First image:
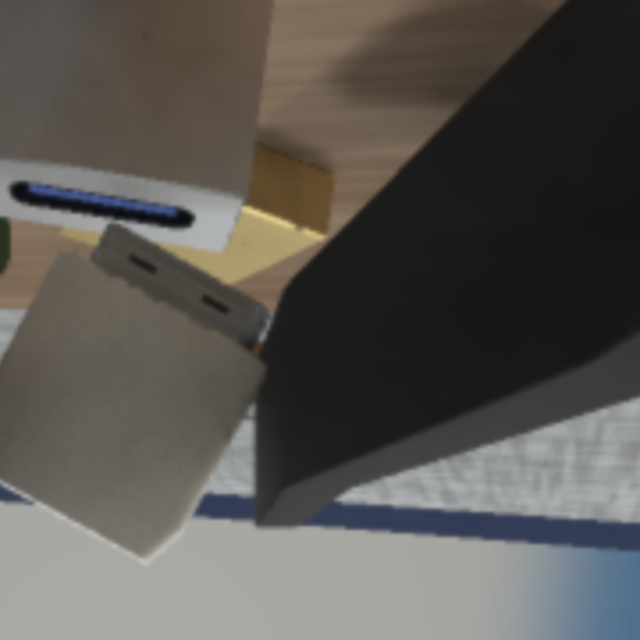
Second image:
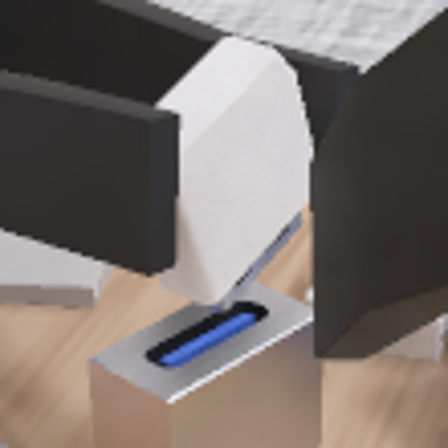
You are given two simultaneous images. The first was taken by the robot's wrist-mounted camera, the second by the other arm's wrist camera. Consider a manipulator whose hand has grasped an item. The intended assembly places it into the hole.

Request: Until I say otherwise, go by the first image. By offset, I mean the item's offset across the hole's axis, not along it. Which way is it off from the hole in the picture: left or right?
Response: Right

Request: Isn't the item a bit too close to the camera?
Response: Yes

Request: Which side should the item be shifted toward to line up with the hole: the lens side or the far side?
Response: the far side

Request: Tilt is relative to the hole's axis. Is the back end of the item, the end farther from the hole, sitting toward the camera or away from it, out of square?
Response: Away from it

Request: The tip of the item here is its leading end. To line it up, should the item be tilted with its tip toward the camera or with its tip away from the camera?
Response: Tilt it 4° with its tip away from the camera.

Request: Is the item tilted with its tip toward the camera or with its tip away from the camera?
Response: It's tilted 4° with its tip toward the camera.

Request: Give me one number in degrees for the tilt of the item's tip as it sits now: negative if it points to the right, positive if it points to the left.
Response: -21°

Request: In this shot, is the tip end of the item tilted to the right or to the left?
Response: It's tilted to the right.

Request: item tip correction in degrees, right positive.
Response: -21
